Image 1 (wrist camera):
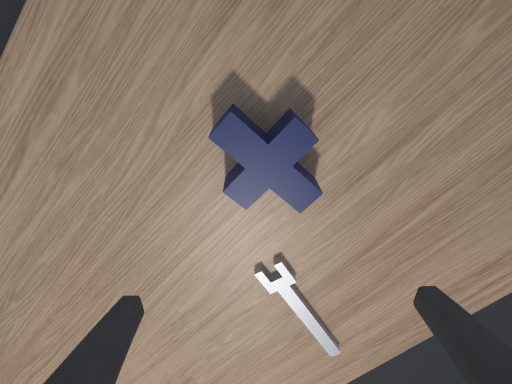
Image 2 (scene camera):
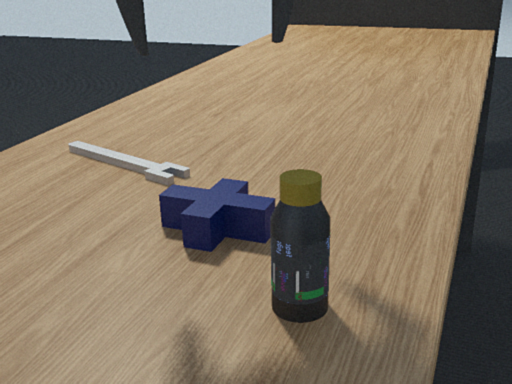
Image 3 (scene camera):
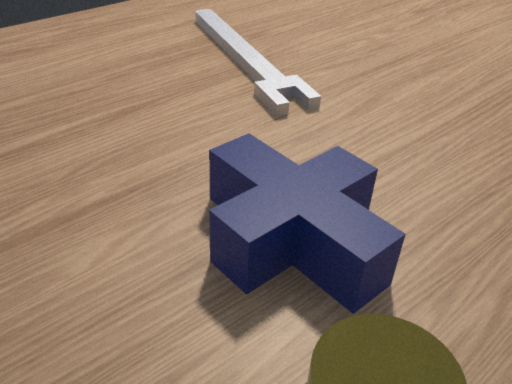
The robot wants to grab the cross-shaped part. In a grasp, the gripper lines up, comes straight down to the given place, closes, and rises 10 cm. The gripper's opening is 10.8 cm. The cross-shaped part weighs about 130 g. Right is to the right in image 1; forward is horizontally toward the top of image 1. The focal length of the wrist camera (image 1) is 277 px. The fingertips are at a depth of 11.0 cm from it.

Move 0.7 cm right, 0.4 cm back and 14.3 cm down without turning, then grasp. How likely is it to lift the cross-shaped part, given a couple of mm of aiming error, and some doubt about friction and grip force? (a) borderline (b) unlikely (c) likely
c
